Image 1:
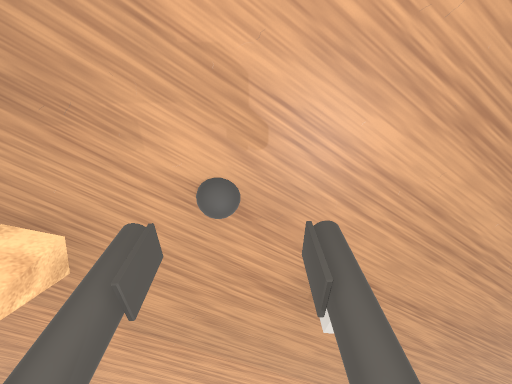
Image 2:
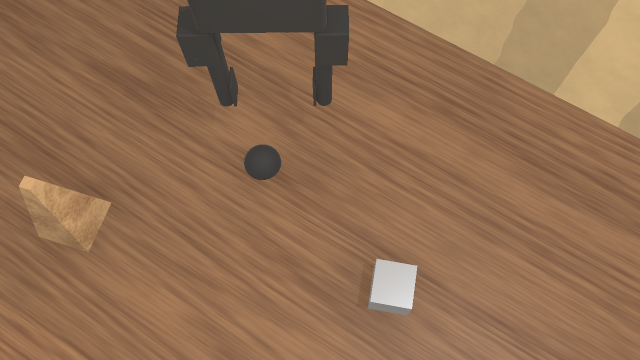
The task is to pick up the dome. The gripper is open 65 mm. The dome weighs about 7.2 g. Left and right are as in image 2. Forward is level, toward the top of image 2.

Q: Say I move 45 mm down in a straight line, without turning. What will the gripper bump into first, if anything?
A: Nothing
